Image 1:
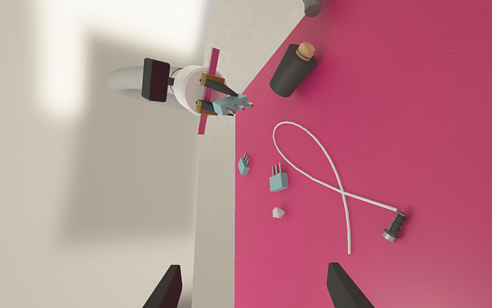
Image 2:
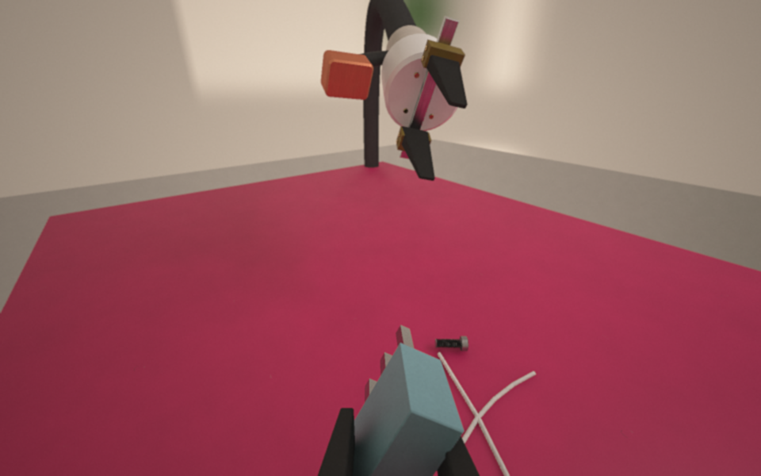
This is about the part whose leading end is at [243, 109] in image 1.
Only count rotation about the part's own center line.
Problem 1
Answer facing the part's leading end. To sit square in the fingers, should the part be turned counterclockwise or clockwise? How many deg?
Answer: clockwise, 28°

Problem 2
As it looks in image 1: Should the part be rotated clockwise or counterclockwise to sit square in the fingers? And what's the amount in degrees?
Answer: clockwise, 28°
